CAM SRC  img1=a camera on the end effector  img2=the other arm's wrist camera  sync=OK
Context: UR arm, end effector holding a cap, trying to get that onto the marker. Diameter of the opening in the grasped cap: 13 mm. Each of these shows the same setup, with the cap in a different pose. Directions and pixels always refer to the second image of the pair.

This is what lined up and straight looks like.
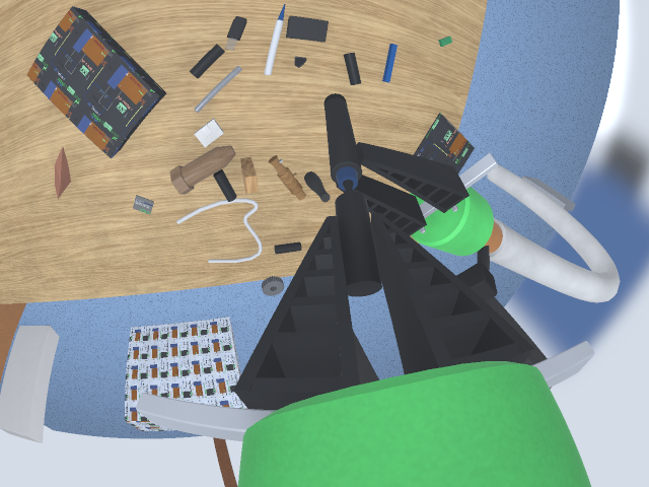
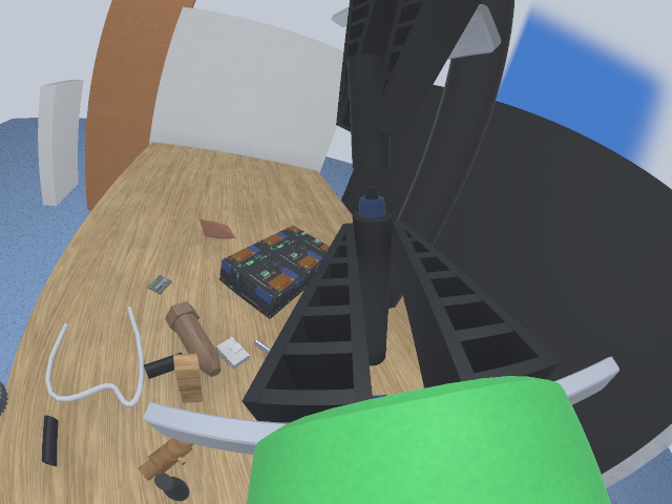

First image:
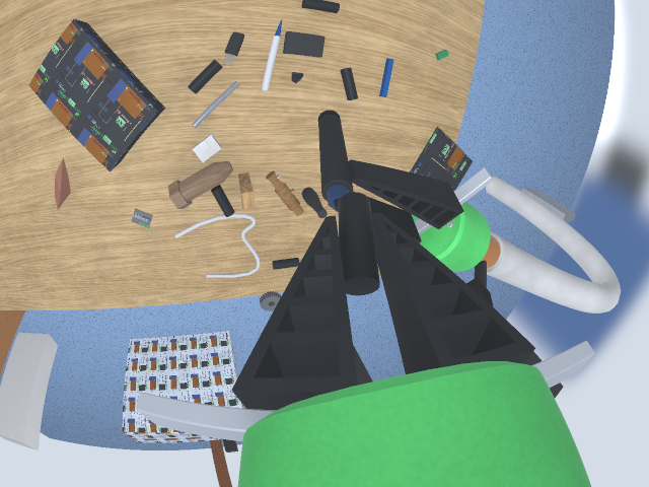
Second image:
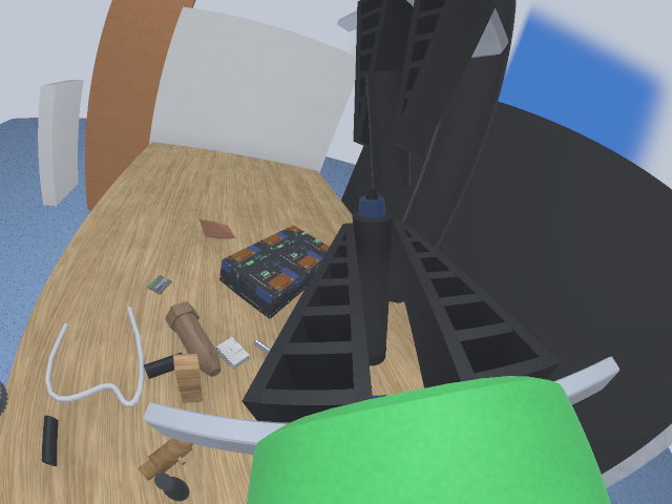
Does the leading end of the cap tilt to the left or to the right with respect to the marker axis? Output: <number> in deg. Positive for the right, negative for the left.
2
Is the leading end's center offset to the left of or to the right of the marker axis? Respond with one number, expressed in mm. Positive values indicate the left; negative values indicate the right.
-8.6
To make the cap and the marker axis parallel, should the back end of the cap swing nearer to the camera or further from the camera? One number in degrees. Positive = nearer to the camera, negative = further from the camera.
3
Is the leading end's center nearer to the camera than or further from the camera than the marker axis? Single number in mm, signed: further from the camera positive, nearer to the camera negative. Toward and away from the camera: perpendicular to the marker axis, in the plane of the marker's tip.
-2.0
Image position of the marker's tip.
[371, 187]
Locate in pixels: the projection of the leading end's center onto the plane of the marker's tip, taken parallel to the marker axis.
[391, 188]
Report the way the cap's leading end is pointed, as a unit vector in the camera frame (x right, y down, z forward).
[0.07, 0.93, 0.37]

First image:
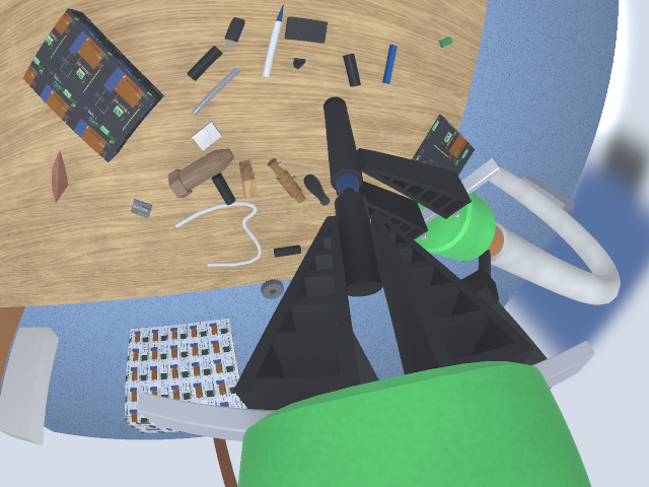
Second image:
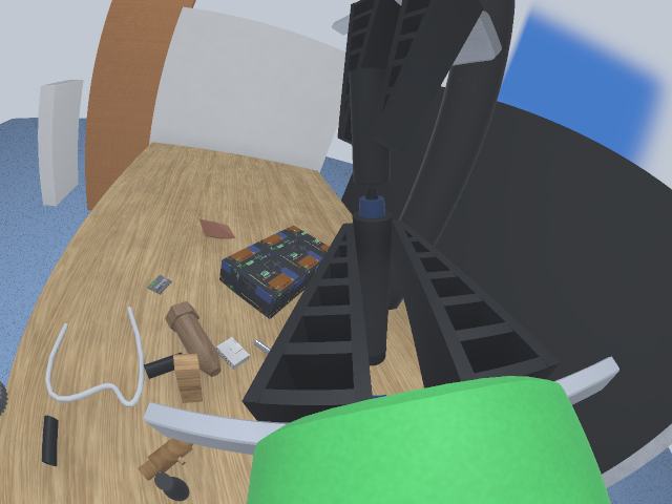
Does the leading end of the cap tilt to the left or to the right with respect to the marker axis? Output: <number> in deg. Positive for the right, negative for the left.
0
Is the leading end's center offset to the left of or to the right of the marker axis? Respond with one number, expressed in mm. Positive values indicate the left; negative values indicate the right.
-0.2
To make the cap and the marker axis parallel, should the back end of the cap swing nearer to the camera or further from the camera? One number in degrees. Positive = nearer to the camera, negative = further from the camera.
0
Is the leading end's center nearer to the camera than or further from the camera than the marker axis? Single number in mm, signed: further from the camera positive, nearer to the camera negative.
0.2
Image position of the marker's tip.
[371, 187]
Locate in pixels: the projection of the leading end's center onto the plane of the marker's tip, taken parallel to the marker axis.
[372, 187]
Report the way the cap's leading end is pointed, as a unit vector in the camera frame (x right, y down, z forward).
[0.04, 0.90, 0.43]

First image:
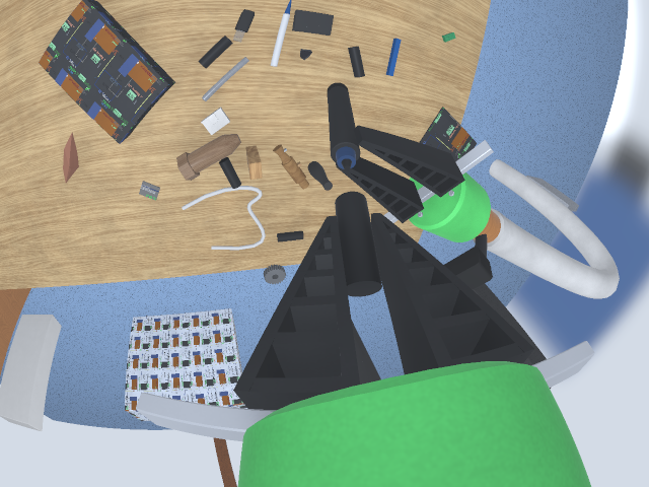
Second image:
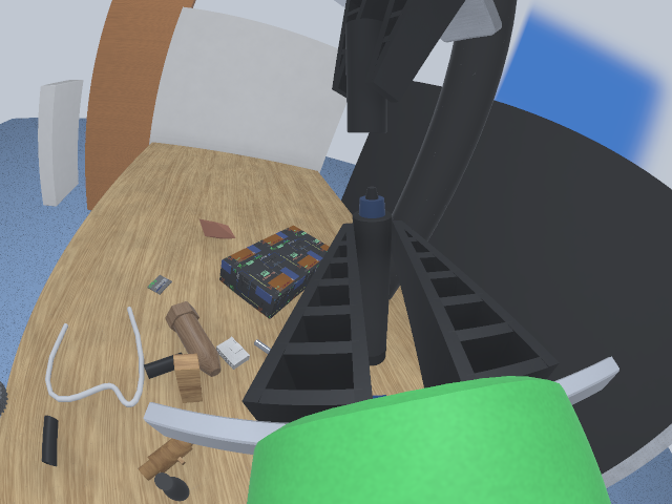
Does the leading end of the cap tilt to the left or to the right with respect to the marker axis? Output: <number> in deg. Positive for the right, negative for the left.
-2
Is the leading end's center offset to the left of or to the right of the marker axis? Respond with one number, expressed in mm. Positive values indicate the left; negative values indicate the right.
1.4
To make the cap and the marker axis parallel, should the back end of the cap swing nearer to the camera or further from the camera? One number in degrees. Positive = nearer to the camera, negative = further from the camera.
-1
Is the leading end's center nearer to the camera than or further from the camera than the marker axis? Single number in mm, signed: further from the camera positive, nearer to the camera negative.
-1.4
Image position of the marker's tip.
[371, 187]
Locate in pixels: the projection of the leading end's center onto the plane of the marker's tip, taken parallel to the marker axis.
[368, 188]
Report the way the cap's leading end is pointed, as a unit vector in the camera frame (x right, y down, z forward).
[0.02, 0.90, 0.44]

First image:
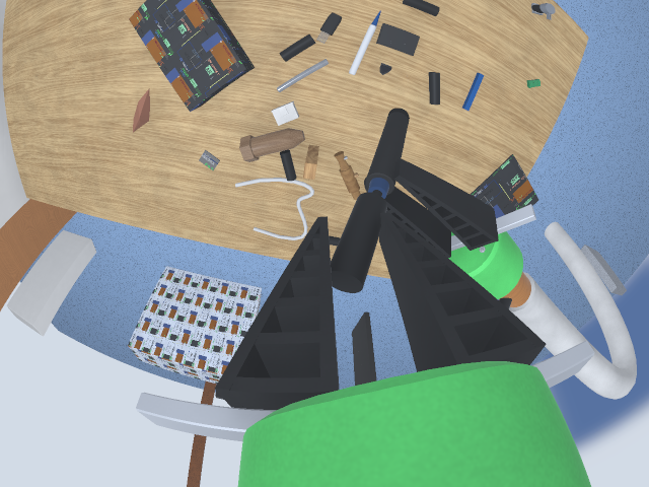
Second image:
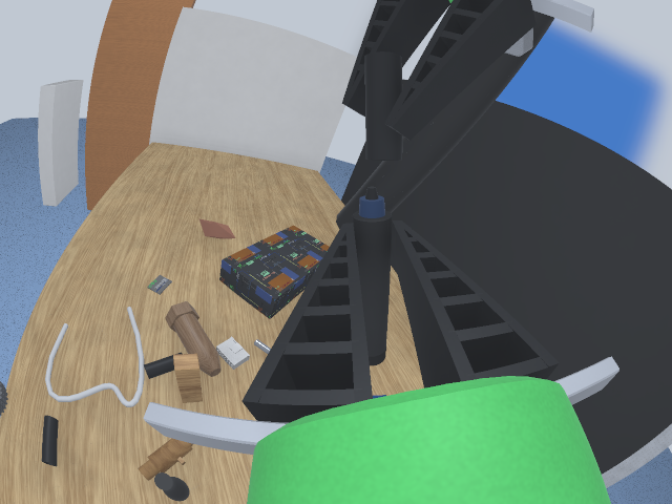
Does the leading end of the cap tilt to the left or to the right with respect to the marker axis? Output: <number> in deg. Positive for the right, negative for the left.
-1
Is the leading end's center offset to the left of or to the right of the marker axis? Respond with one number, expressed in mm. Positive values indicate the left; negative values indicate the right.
-5.7
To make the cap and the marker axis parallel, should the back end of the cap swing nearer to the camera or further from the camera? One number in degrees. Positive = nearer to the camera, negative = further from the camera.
3
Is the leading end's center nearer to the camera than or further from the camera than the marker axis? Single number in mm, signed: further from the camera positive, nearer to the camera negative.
5.9
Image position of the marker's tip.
[371, 187]
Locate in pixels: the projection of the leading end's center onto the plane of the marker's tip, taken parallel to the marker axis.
[384, 184]
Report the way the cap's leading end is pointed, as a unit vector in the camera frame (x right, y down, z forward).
[0.01, 0.92, 0.38]
